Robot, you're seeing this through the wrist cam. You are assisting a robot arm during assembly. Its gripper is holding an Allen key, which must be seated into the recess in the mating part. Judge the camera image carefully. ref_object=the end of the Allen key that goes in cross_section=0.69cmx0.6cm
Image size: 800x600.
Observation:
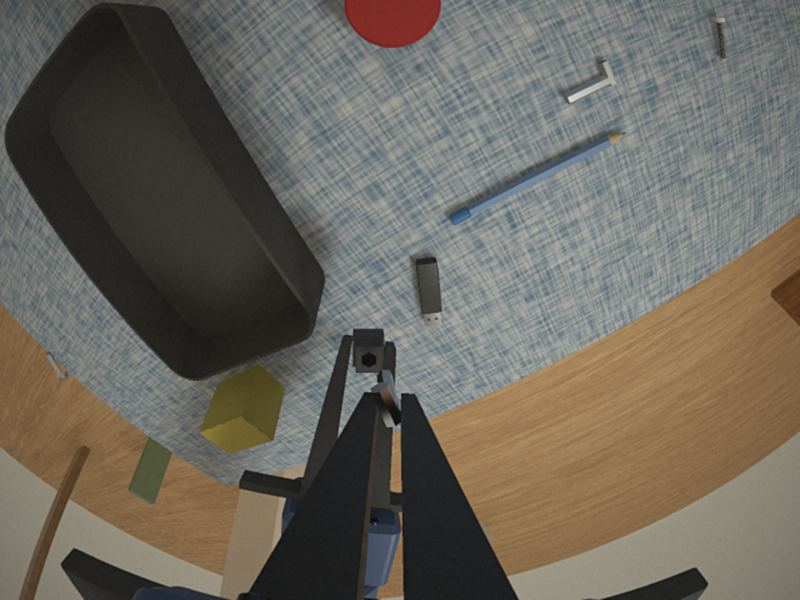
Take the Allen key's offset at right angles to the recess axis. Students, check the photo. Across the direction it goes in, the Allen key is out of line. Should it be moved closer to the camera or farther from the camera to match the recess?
Closer

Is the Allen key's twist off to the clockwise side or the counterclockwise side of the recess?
counterclockwise

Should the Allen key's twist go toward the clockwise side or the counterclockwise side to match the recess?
clockwise

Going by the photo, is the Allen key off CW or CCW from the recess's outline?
It's off 22.6° CCW.

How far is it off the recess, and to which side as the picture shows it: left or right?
6 mm to the right

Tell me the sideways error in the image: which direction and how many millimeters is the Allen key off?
Right, 6 mm
